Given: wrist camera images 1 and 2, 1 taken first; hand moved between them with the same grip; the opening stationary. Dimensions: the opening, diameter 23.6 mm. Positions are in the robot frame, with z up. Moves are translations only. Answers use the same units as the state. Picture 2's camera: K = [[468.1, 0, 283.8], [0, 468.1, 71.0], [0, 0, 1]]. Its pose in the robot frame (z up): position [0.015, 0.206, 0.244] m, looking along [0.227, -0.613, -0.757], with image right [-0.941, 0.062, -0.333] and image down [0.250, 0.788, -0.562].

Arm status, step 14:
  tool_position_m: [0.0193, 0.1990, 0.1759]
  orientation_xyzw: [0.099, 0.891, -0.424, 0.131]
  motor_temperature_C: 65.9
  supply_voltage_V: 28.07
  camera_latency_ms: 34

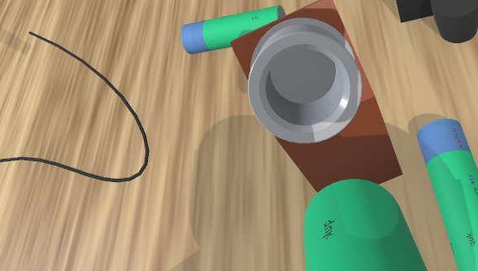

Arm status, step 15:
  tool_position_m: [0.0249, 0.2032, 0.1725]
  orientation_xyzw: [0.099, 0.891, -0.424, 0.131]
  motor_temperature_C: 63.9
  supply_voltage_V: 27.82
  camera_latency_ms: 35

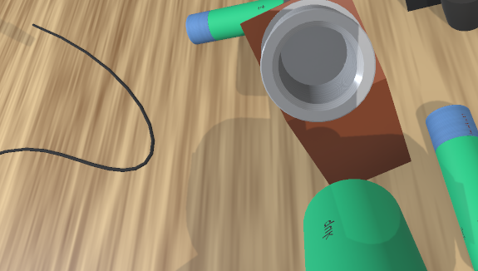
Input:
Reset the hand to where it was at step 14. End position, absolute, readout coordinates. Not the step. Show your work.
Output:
Now at [0.0249, 0.2032, 0.1725]
Move by [-0.0056, -0.0042, 0.0034]
x: 0.0249 - 0.0056 = 0.0193
y: 0.2032 - 0.0042 = 0.1990
z: 0.1725 + 0.0034 = 0.1759
=> [0.0193, 0.1990, 0.1759]
